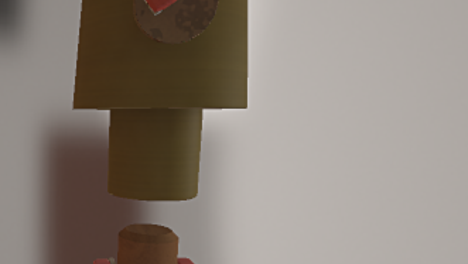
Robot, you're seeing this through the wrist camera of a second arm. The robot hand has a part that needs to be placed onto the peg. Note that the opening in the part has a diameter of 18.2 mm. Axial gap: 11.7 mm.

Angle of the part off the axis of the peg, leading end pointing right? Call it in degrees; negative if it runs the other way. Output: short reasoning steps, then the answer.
Leading end at (151, 193)
30 mm back along its center line: (156, 83)
If it were straight, that would be at (156, 83)
The difference has a component of 0.0 px right
At about 3.89 px/mm, that's 0.0 / 3.89 = 0.0 mm
Its back end leans asin(0.0 / 30) = 0° that way
So: 0
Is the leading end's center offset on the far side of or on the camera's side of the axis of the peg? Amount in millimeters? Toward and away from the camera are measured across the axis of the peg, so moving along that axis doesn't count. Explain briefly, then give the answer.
Leading end at (151, 193), peg at (148, 229)
Gap along the axis ≈ 11.7 mm
Pushed straight on, it lands at (149, 233)
Its miss has a component of 4.6 px towards the camera
Scale that way ≈ 0.86 px/mm
Offset = 4.6 / 0.86 = 5.3 mm
So: Camera's side, 5.3 mm
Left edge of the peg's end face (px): (125, 227)
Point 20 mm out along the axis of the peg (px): (151, 161)
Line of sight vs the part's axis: 80°
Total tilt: 0°
